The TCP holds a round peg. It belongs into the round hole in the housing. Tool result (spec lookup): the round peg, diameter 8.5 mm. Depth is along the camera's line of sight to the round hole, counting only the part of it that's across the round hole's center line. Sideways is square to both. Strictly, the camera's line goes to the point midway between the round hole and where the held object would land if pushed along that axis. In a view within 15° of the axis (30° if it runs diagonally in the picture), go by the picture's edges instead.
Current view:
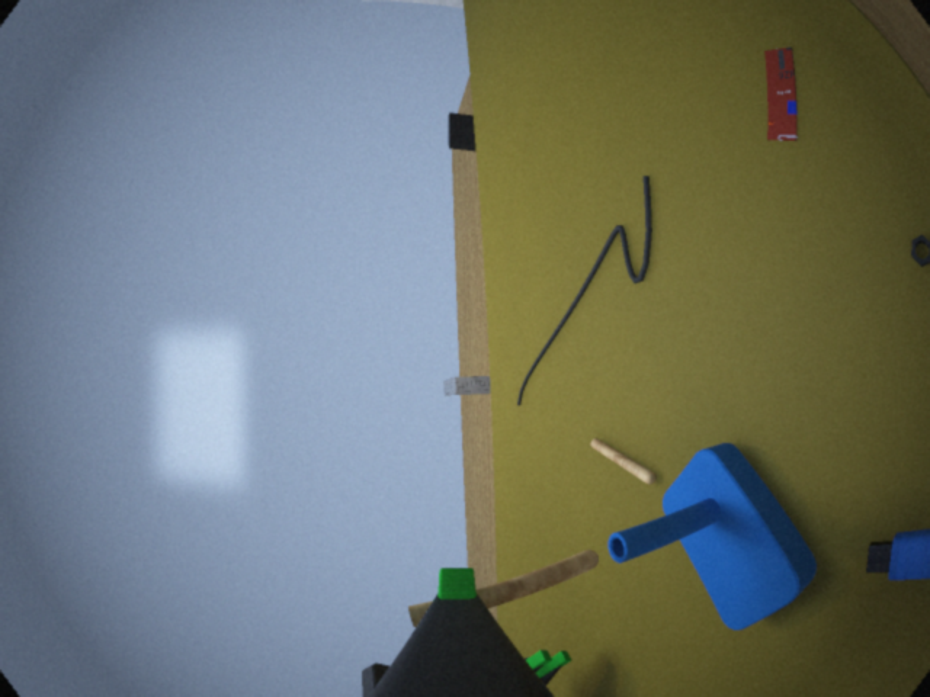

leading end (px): x=597, y=556
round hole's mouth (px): x=616, y=548
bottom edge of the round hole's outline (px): x=619, y=558
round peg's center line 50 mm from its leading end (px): x=477, y=600
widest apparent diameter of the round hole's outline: 20 px
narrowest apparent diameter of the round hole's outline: 12 px
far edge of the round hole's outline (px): x=611, y=550
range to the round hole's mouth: 15.4 cm
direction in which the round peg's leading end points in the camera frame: [0.96, -0.17, 0.23]
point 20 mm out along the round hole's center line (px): x=574, y=560
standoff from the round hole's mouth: 9.0 mm
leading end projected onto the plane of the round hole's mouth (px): x=615, y=550
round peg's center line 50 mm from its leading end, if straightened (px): x=475, y=583

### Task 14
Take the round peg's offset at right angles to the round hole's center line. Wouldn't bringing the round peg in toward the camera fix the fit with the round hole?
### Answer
Yes

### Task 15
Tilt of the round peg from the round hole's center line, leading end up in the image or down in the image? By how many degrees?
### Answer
up, 8°

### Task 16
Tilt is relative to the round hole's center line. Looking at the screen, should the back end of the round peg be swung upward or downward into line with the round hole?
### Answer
upward
